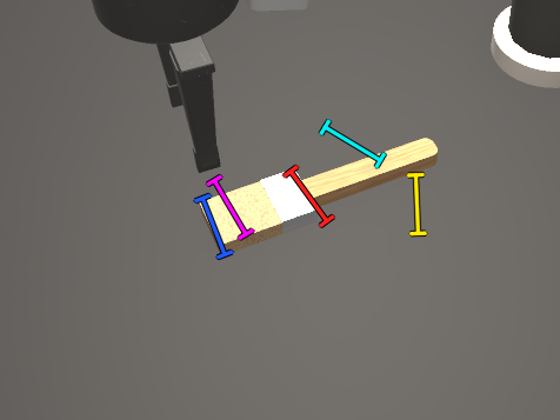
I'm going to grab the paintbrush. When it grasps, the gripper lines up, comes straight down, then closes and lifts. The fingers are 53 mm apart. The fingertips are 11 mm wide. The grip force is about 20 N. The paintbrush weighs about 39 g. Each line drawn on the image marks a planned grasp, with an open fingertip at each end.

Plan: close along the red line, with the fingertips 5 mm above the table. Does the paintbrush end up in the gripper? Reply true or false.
true
